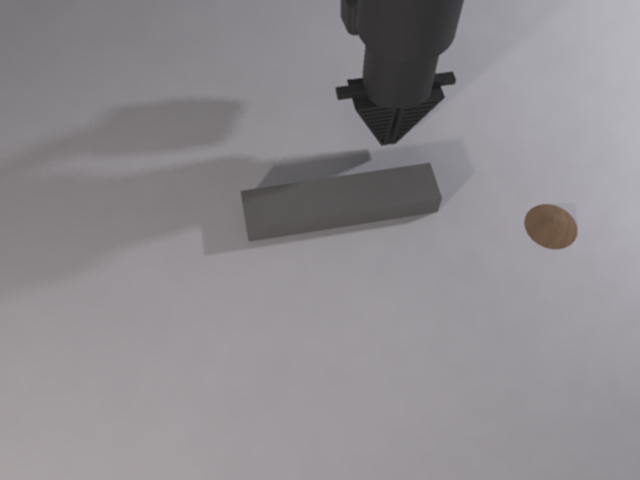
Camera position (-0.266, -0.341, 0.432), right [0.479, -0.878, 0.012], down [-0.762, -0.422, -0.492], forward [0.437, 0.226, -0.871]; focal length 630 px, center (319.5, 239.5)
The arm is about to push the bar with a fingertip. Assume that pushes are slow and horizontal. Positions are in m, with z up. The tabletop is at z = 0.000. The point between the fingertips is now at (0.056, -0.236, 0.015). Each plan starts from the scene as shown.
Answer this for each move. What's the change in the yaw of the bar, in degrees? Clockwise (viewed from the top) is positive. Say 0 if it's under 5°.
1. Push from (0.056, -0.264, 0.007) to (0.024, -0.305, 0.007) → 23
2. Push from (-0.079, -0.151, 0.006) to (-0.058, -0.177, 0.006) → 0
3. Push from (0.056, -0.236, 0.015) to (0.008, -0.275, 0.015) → 22
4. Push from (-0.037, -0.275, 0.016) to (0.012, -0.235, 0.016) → -28
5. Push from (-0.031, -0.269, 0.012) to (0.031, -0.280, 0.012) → -16
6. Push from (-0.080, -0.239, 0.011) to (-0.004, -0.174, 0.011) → 44
